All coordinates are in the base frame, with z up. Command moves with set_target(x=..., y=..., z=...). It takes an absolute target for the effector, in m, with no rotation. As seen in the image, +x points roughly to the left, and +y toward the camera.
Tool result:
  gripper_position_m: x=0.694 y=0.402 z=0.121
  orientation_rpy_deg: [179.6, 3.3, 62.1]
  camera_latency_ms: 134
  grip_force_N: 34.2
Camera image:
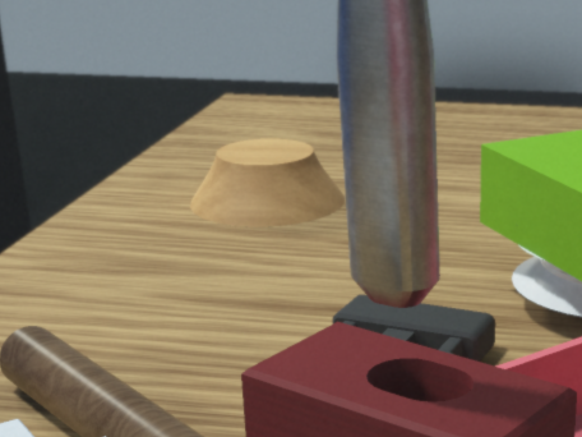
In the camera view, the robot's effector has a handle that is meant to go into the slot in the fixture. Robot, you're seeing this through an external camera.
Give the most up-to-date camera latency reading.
134 ms
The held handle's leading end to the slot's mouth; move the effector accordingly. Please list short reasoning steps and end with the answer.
Now at x=0.694 y=0.402 z=0.121
Move by x=-0.003 y=-0.003 z=-0.016
x: 0.694 - 0.003 = 0.691
y: 0.402 - 0.003 = 0.399
z: 0.121 - 0.016 = 0.105
Answer: set_target(x=0.691, y=0.399, z=0.105)
